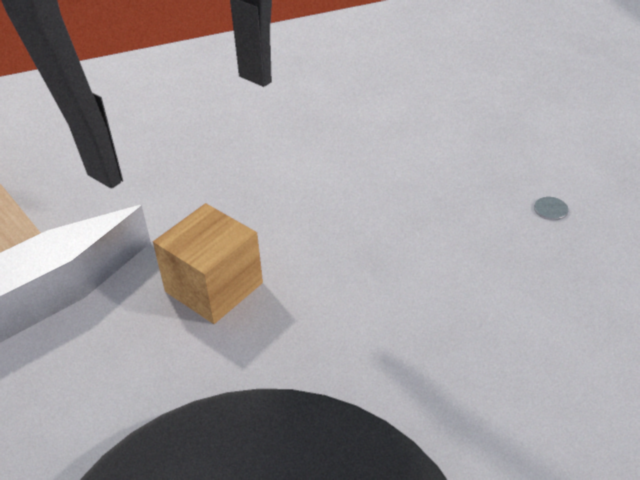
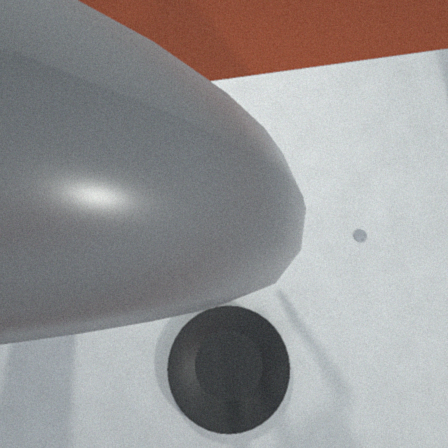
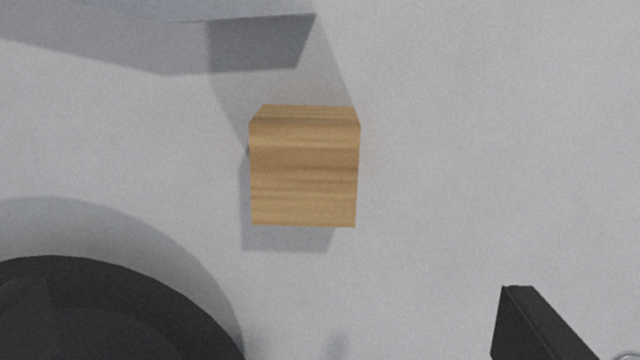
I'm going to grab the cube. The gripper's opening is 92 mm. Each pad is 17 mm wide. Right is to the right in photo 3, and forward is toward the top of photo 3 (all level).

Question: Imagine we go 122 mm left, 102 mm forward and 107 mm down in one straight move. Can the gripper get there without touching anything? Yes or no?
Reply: No
